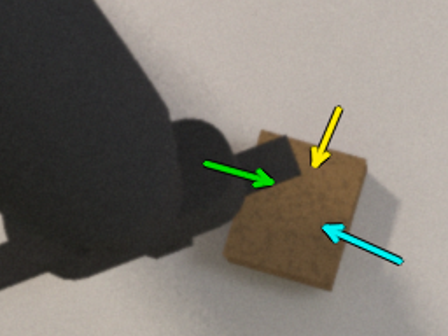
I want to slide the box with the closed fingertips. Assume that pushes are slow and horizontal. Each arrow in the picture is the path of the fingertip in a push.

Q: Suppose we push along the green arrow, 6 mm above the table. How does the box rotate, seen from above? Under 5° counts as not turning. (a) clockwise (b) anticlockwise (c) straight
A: a

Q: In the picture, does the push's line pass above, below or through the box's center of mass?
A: Above it

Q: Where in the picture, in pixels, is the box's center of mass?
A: [296, 211]

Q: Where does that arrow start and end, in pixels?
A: From [205, 163] to [270, 181]
